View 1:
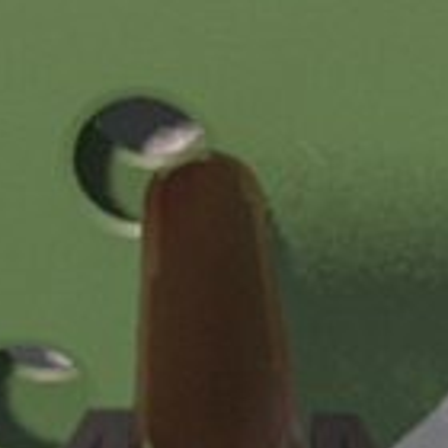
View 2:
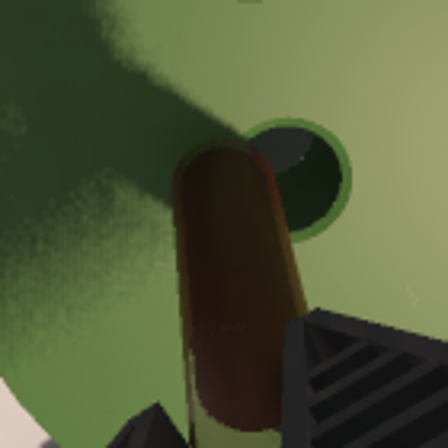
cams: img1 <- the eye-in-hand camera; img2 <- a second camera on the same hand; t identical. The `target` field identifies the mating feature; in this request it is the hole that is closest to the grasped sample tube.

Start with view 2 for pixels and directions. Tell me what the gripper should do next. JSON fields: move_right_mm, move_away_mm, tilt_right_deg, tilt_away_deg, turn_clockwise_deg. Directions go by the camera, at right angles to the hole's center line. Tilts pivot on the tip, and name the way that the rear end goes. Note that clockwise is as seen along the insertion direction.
{"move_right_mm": 9.9, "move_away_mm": 3.2, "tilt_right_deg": 2, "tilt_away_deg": -1, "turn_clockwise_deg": 0}
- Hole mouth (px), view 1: (140, 163)
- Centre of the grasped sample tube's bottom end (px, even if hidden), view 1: (203, 203)
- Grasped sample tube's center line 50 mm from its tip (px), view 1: (212, 369)
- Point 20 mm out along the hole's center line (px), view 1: (131, 219)
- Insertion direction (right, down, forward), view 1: [-0.01, -0.37, 0.93]
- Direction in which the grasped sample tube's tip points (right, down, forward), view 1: [-0.05, -0.36, 0.93]
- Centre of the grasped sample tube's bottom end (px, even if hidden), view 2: (222, 184)
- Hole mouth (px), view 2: (285, 182)
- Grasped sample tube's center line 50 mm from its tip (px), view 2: (247, 334)
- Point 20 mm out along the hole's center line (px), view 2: (303, 228)
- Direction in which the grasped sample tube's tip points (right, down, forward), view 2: [-0.09, -0.52, 0.85]
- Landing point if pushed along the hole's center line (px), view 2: (222, 183)
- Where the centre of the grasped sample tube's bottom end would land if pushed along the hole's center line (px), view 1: (203, 202)
